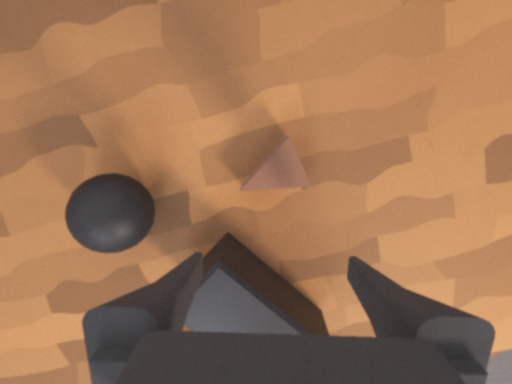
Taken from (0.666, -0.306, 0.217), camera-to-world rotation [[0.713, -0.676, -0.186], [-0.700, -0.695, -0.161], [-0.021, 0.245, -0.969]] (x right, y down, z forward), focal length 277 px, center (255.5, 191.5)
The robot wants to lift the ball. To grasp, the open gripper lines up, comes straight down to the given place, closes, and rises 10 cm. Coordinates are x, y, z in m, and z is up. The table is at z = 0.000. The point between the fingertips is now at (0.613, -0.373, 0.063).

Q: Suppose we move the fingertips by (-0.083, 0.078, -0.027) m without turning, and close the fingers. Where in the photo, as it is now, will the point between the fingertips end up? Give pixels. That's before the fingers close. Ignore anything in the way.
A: (114, 247)

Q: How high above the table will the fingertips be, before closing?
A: 0.036 m

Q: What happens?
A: It slips out as the fingers close.

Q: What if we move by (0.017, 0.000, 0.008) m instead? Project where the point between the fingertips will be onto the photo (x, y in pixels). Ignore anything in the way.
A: (296, 254)

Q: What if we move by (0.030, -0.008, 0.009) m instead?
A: (323, 250)

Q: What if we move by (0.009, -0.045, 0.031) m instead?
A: (348, 339)

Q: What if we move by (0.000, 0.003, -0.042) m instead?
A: (269, 234)

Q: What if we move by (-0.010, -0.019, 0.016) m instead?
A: (286, 311)

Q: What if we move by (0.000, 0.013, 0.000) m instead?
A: (260, 251)
